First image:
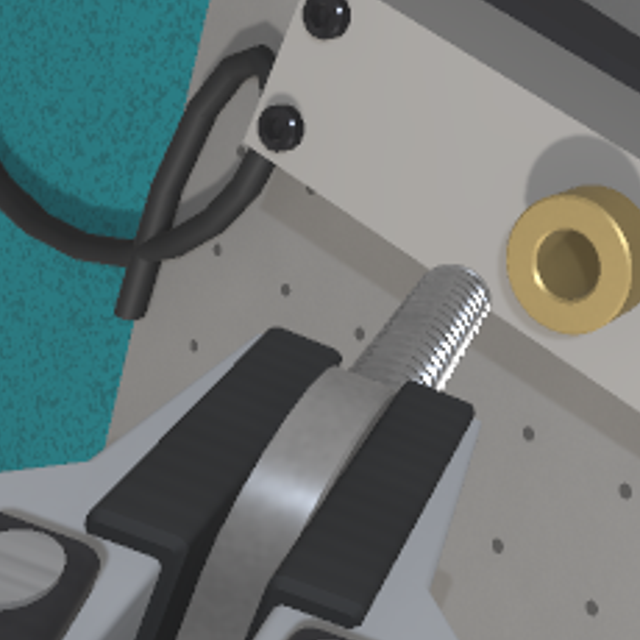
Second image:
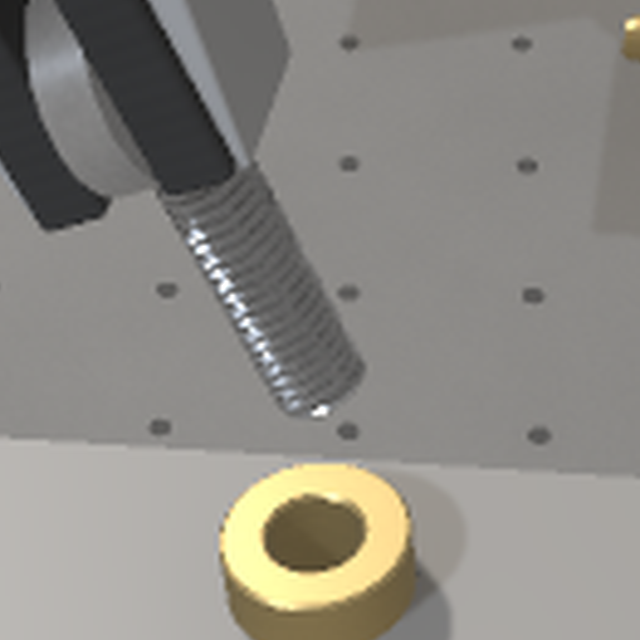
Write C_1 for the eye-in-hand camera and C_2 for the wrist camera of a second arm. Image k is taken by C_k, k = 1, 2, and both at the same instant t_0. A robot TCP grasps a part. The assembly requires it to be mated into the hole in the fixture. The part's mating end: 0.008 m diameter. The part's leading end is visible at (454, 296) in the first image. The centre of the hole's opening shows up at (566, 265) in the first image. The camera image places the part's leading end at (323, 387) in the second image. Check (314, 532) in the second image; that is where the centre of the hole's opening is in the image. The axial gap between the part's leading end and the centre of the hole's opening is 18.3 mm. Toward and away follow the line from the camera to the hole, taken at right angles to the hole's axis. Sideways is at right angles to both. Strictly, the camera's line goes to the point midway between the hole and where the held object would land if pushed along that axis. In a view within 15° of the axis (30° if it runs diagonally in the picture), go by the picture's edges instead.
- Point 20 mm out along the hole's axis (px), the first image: (462, 312)
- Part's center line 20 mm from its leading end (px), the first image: (374, 410)
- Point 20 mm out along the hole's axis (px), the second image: (293, 371)
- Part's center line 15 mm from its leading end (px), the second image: (245, 248)
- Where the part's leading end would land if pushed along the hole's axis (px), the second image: (340, 534)
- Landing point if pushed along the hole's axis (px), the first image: (550, 255)
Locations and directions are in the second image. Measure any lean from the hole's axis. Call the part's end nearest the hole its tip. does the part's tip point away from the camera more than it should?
no
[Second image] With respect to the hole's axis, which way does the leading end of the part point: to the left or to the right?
Right
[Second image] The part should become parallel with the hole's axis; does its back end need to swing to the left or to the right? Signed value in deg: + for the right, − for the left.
18
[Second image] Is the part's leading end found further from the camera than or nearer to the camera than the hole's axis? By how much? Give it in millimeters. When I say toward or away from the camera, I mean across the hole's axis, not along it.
Nearer, 1 mm
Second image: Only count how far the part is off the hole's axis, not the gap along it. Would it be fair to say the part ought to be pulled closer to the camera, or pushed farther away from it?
pushed
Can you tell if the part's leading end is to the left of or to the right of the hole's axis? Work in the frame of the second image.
Right
